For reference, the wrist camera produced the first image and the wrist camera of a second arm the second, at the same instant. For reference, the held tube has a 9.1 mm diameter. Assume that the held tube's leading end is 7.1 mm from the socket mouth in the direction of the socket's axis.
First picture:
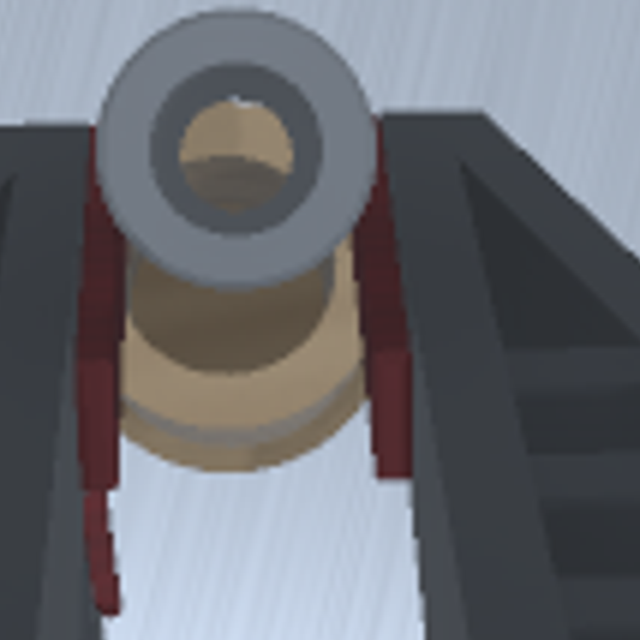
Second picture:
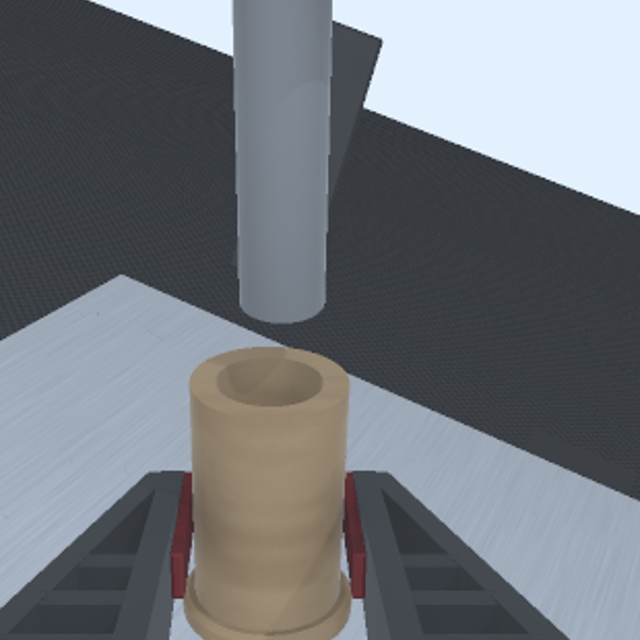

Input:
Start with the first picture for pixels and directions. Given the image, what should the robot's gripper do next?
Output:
Tilt the held tube's back end 7 degrees up in the image, pivoting on its leading end. Move the held tube 4.9 mm down in the image. Then push it straight in.
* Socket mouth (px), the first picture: (225, 265)
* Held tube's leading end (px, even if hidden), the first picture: (236, 155)
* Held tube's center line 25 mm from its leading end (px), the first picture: (236, 153)
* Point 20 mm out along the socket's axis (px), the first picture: (223, 227)
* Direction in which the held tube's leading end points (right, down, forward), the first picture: [0.02, -0.03, 1.00]
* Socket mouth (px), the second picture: (269, 381)
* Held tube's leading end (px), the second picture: (282, 301)
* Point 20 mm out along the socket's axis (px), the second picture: (271, 197)
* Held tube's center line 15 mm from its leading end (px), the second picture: (282, 167)
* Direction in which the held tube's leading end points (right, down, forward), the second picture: [0.01, 0.77, 0.64]
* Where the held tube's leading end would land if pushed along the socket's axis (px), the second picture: (281, 361)
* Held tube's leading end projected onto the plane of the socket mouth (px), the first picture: (236, 171)
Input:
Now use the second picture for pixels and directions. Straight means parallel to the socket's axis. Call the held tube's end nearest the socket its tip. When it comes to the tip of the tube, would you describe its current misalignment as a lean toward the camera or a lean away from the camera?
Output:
Away
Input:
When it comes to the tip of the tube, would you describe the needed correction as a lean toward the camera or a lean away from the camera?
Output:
Toward
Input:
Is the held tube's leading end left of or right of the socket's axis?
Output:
Right
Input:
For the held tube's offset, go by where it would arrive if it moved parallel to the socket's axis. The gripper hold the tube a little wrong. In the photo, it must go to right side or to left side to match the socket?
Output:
Left side
